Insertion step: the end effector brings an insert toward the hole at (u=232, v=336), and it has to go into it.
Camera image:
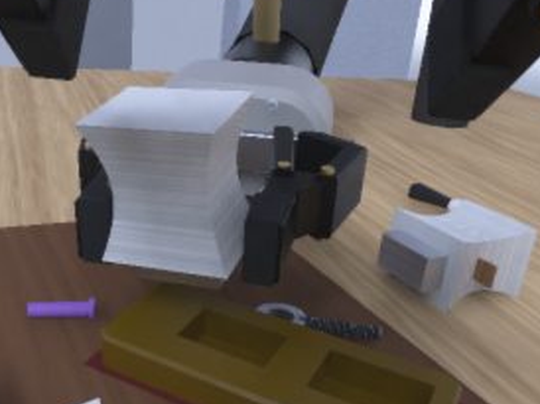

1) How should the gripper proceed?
Swing the insert's tail end 7 degrees right and 3 degrees to the far side, pivoting on its tip. Turn it 8 degrees clockwise, as seen from its tail end. Shift the insert 15.7 mm right and 8.0 mm to the near side. Then push it straight in.
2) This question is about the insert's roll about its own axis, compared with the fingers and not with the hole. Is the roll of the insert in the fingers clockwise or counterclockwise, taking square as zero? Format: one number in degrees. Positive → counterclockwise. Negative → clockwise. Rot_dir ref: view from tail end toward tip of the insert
-9
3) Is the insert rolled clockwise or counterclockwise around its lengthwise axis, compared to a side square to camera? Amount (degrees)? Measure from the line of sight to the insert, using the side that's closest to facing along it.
clockwise, 27 degrees
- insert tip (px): (187, 270)
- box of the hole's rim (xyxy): [176, 307, 288, 368]
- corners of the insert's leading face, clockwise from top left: (159, 253), (235, 263), (219, 289), (139, 277)
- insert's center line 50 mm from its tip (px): (169, 128)
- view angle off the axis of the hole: 54 degrees
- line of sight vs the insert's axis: 57 degrees
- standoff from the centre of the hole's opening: 20.3 mm
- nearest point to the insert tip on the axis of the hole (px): (235, 284)
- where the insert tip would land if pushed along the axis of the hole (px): (187, 320)
